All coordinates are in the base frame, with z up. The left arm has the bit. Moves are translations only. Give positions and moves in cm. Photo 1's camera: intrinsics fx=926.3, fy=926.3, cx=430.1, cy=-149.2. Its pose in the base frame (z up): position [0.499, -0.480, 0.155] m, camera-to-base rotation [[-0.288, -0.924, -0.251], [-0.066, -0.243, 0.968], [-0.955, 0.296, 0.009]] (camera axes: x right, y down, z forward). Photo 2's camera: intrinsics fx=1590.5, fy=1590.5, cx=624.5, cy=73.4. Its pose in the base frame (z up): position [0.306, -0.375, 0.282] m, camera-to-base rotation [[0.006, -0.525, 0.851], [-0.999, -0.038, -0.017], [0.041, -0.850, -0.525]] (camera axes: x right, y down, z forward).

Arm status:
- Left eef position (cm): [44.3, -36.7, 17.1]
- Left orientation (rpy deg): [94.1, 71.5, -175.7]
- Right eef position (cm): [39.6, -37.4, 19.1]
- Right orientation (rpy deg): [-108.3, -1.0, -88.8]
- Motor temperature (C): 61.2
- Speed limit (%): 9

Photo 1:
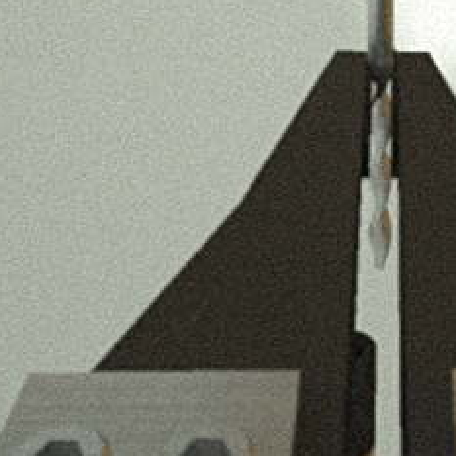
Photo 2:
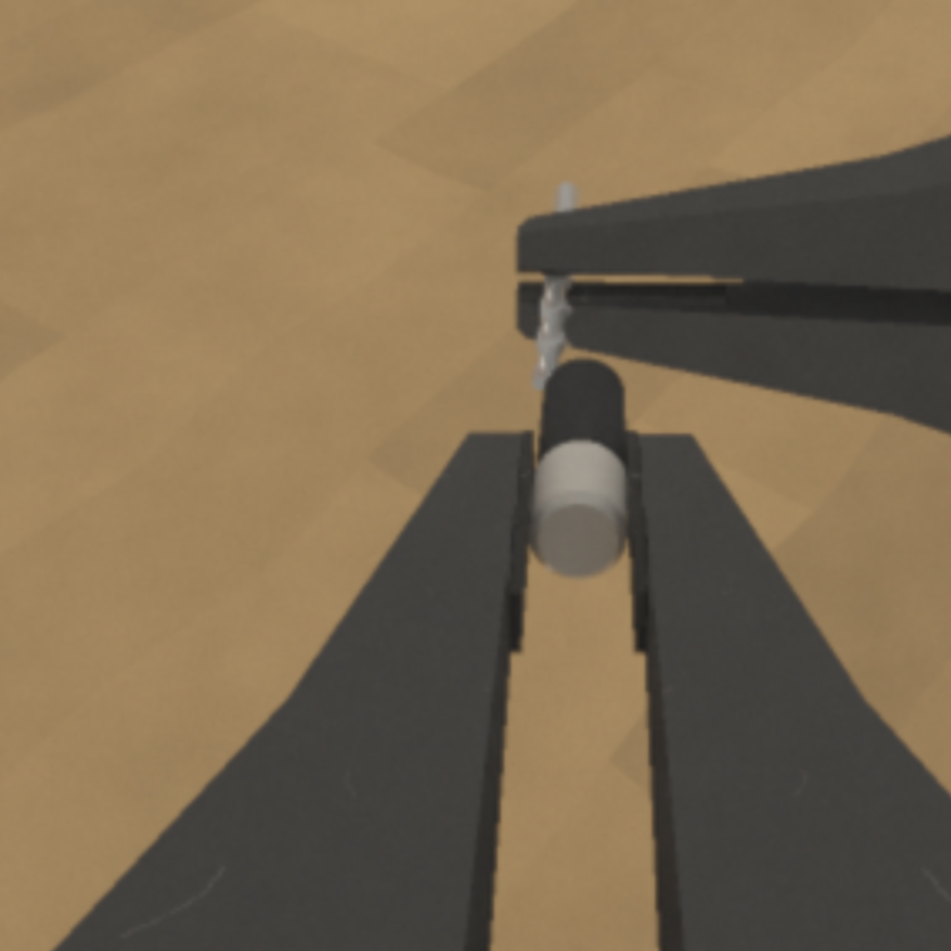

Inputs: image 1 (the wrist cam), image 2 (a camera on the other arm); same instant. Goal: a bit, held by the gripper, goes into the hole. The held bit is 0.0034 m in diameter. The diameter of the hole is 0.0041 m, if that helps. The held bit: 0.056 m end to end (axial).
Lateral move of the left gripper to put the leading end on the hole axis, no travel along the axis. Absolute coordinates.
[44.4, -37.0, 17.5]
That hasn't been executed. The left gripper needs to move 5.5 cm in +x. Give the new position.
[49.8, -36.7, 17.1]
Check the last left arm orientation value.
[94.1, 71.5, -175.7]
